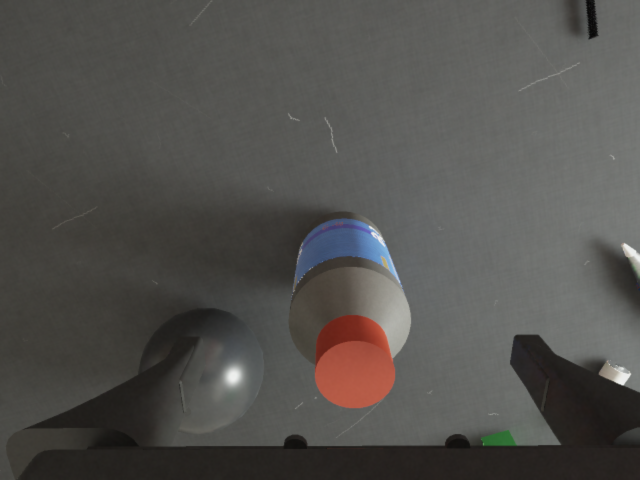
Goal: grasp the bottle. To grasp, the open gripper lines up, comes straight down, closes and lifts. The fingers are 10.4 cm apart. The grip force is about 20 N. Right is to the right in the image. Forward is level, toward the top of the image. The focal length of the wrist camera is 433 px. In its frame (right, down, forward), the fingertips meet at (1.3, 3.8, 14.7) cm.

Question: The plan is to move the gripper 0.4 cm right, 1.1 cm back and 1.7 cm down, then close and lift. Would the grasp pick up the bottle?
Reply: Yes
